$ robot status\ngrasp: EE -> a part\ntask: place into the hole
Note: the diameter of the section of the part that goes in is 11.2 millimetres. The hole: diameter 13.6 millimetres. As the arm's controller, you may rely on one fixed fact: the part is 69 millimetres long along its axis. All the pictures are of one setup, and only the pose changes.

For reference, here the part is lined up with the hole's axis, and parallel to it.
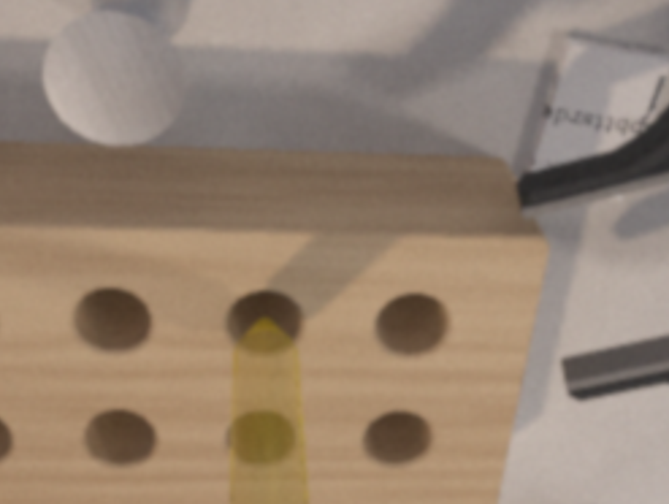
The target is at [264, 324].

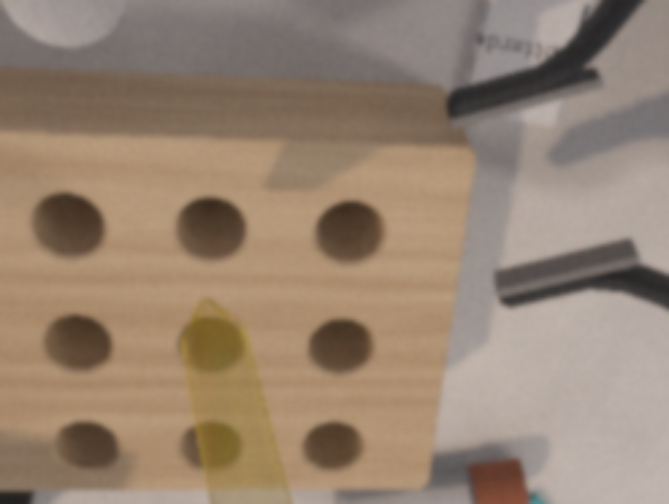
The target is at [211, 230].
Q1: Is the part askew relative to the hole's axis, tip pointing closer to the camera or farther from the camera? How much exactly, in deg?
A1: 5.4° closer

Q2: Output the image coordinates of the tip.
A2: [206, 304]

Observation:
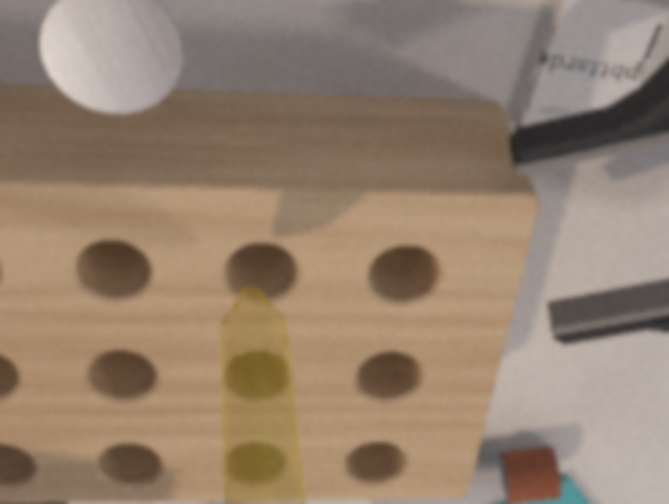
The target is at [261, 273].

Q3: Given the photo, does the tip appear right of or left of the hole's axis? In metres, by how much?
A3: 0.0019 m left

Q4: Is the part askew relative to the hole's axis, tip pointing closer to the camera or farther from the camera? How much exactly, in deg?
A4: 0.0°

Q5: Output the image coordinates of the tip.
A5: [251, 291]

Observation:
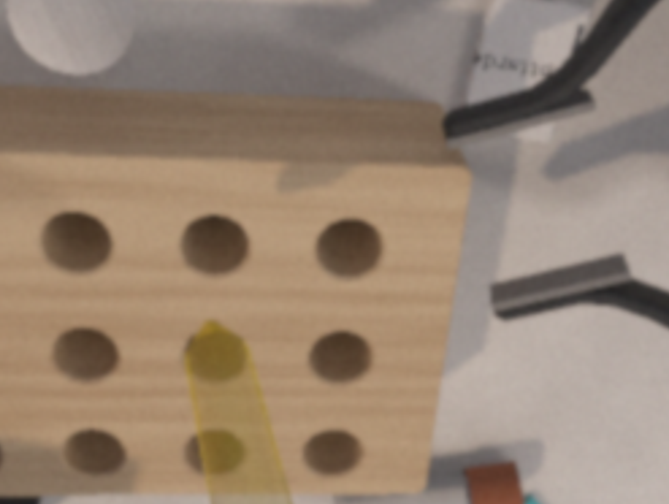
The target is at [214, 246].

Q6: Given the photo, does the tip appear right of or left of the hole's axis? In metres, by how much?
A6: 0.0000 m

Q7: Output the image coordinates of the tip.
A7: [210, 325]

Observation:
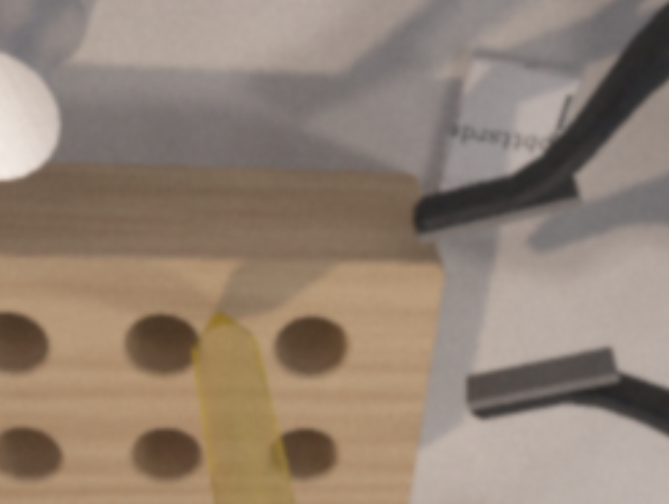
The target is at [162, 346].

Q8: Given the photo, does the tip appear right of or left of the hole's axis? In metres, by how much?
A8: 0.0096 m right

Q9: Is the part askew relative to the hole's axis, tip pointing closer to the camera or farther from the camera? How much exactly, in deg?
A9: 1.3° farther

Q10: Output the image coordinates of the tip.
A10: [219, 318]

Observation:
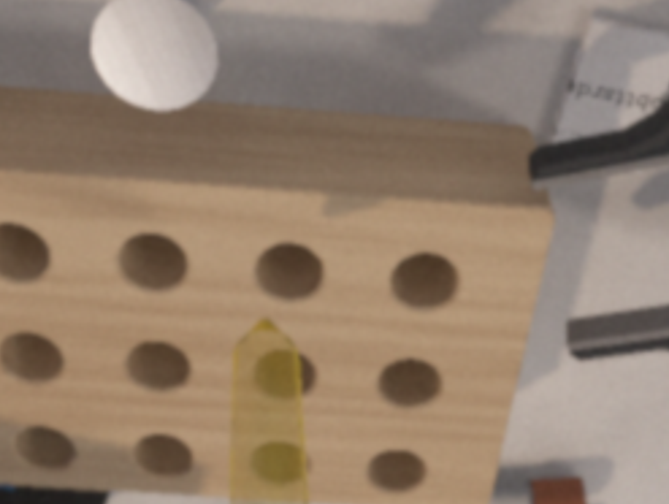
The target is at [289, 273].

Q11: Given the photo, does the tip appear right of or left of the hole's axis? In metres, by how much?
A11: 0.0034 m left

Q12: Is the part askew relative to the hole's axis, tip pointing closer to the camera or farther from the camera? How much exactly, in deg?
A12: 5.0° farther

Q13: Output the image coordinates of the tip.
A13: [264, 324]

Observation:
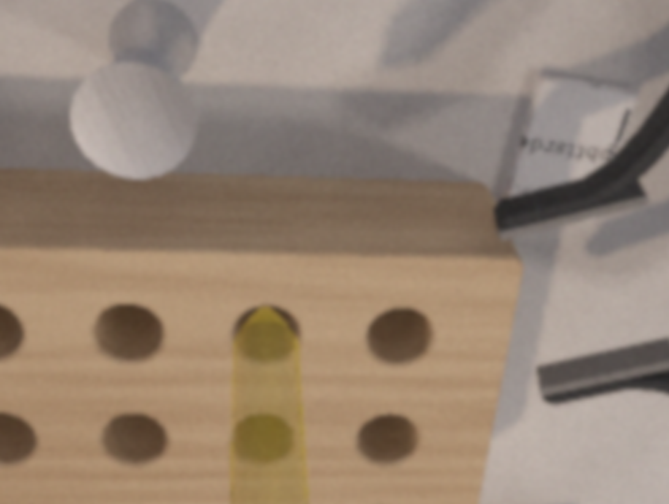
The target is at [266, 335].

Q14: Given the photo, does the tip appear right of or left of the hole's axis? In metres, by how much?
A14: 0.0001 m left

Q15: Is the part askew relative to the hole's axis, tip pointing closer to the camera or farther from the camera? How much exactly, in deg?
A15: 3.0° closer

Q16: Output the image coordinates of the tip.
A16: [265, 312]

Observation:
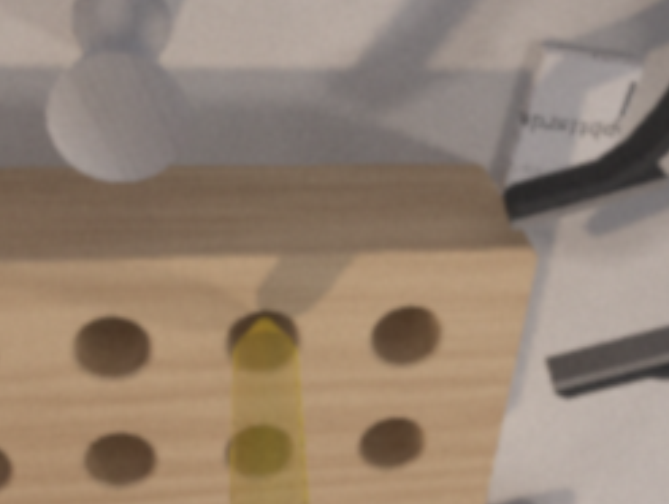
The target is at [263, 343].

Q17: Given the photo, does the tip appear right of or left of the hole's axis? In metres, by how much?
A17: 0.0008 m right

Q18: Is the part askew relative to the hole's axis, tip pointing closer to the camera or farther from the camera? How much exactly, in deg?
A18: 2.7° farther

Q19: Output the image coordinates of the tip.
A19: [264, 324]
